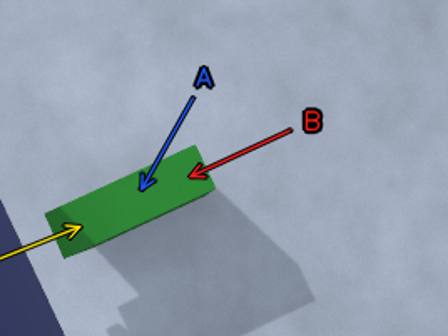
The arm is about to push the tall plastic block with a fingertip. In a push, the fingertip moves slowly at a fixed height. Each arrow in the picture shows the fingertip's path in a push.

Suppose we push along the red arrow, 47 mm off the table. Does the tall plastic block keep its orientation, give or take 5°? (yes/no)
yes
